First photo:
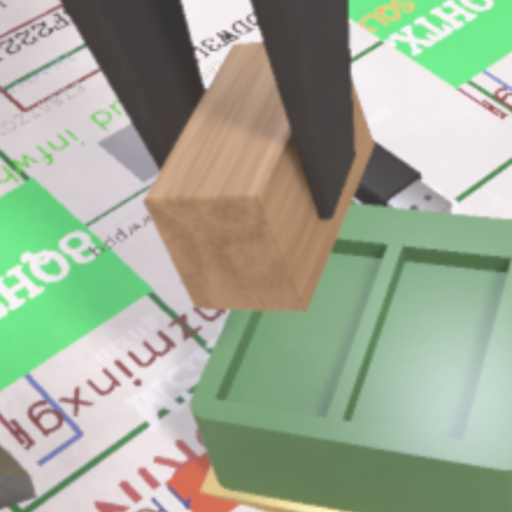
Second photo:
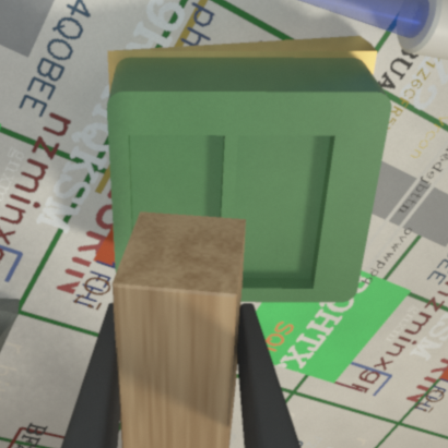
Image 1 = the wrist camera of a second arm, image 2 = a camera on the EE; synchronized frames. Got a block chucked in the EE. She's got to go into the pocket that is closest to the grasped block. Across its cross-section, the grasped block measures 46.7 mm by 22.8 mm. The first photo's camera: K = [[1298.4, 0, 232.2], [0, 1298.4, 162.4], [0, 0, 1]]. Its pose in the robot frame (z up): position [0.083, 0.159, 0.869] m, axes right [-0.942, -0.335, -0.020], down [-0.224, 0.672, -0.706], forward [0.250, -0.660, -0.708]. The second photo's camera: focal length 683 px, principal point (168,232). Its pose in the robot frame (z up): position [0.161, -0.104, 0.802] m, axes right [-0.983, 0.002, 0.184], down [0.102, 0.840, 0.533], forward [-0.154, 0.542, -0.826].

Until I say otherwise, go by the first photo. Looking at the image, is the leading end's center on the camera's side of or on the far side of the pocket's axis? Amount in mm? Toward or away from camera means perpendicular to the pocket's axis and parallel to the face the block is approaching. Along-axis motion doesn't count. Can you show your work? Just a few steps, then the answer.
The first photo: leading end at (289,224), pocket at (304,318)
The second photo: leading end at (191,301), pocket at (176,217)
Let g be the gap along the axis, d the offset away from the first photo's camera, and s the offset to the right in the first photo
s ≈ 1.7 mm
In the first photo it looks 18.3 mm out along the axis: 0.67 g + 0.74 d = 18.3
In the second photo it looks 19.7 mm out along the axis: 0.52 g - 0.75 d - 0.4 s = 19.7
Solving: g = 32.5 mm, d = -4.7 mm
Final answer: Camera's side, 4.7 mm
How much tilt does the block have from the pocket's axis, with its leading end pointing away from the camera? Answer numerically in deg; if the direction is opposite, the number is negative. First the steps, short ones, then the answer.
If it were straight, the block would be seen about 47° from end-on
It's seen about 52° from end-on
Its back end leans 52 - 47 = 5° away from the camera, so its leading end points towards the camera
Final answer: -5
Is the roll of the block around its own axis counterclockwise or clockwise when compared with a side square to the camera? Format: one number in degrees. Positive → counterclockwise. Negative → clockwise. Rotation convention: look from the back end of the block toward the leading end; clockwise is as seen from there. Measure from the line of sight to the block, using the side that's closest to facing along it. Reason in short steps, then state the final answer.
Across its leading end, its midline runs from (240,225) to (341,224)
Square to the camera, that would run from (237,245) to (341,203)
So it's rolled about 33° clockwise
Final answer: -33
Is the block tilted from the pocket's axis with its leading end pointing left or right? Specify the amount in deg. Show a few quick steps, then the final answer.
Leading end at (289,224)
20 mm back along its center line: (257,146)
If it were straight, that would be at (270,148)
The difference has a component of 12.2 px left
At about 5.39 px/mm, that's 12.2 / 5.39 = 2.3 mm
Its back end leans asin(2.3 / 20) = 7° that way, so its leading end points right
Final answer: Right, 7°
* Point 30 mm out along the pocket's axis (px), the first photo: (279,219)
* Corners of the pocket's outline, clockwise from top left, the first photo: (286,233), (388,244), (326,417), (214,399)
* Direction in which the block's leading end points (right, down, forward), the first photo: [0.32, 0.76, 0.56]
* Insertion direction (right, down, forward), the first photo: [0.20, 0.74, 0.65]
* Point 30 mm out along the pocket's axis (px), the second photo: (175,284)
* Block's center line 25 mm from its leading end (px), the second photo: (175,375)
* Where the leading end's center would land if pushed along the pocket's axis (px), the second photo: (189,227)
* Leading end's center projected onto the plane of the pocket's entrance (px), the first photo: (316,332)
